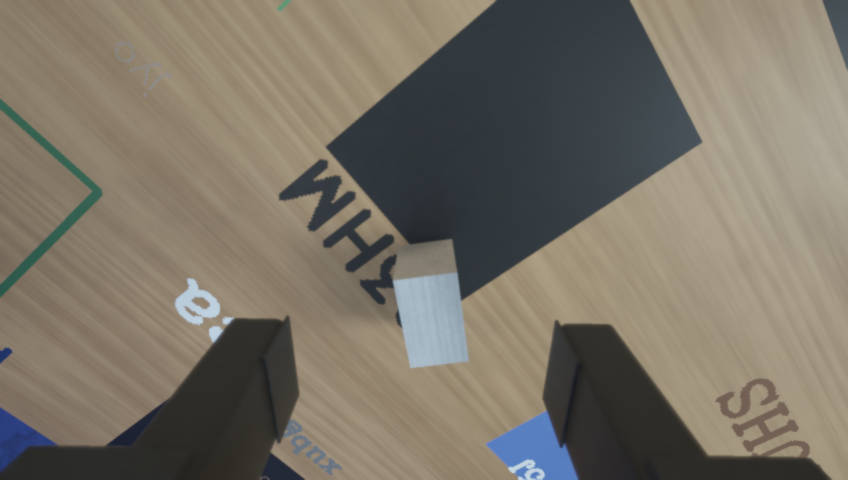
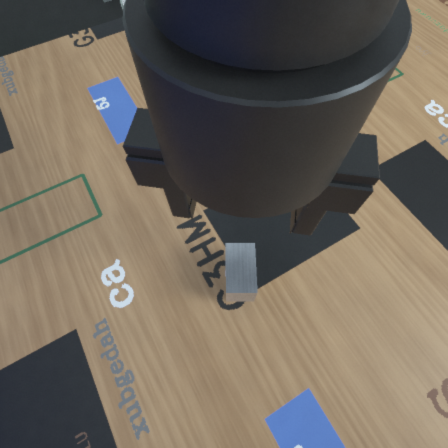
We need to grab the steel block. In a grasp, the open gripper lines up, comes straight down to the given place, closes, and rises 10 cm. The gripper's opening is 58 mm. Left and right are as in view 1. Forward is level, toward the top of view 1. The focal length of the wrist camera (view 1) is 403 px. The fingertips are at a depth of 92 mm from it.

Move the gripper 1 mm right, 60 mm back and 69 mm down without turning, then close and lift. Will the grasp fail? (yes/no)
yes
